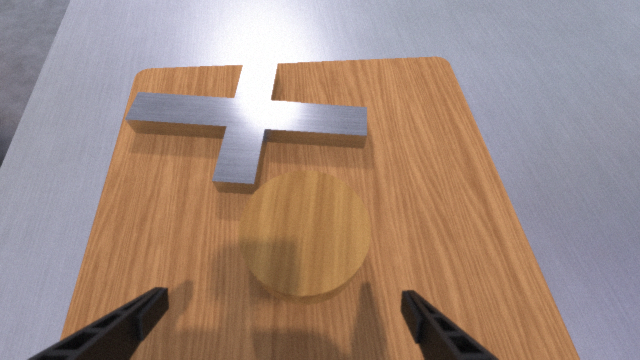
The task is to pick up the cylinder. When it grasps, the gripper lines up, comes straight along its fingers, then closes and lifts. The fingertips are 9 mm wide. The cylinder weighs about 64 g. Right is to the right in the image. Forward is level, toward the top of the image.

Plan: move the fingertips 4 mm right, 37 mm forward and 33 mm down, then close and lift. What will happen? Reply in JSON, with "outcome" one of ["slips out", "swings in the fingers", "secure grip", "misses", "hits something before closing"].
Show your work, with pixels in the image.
Open fingertips: (217, 235) and (385, 238)
Their height above the table: 19 mm
Way in: clear.
The fingers overlap it by 17 mm from their tips.
Width at the pads: 67 mm
Once gripped, the pads press on it head-on.
Weight: about 64 g
Center of mass: (305, 235)
The pads can hold that.
Answer: {"outcome": "secure grip"}
